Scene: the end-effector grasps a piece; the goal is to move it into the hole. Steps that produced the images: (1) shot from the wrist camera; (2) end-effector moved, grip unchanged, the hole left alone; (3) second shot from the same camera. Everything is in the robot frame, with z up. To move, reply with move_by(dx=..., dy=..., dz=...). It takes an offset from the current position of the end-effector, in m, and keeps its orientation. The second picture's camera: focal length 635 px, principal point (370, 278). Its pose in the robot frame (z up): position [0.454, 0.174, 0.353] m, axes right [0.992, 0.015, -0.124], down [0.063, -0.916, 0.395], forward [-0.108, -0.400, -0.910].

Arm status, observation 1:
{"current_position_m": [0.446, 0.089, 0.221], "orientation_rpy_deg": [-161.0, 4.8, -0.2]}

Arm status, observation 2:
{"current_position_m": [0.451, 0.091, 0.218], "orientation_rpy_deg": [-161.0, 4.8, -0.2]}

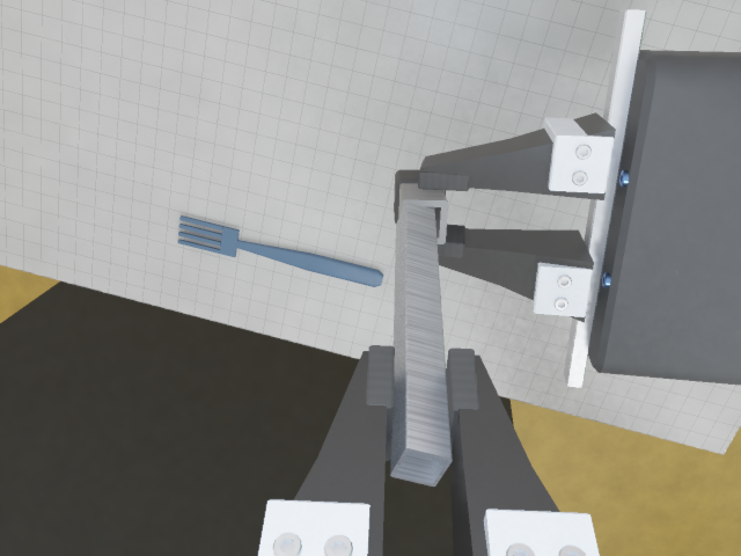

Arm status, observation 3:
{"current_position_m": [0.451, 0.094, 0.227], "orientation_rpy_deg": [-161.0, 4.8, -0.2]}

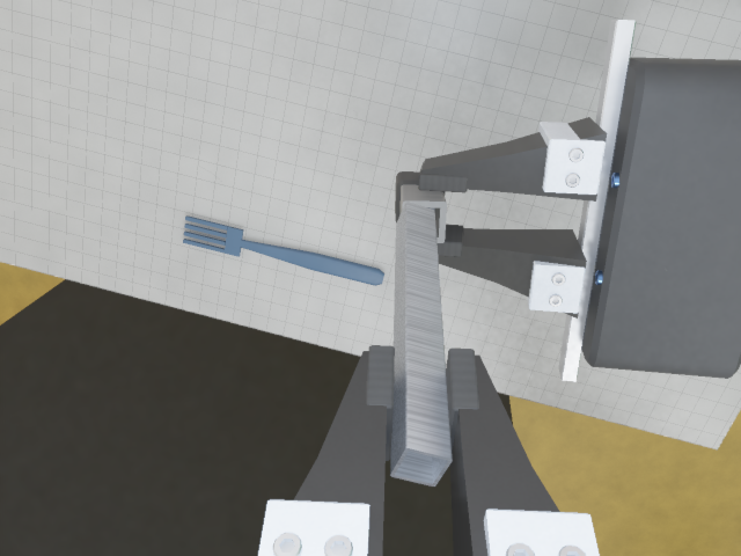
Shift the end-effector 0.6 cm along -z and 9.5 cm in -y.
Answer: move_by(dx=0.000, dy=-0.095, dz=-0.006)
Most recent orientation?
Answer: [-161.0, 4.8, -0.2]
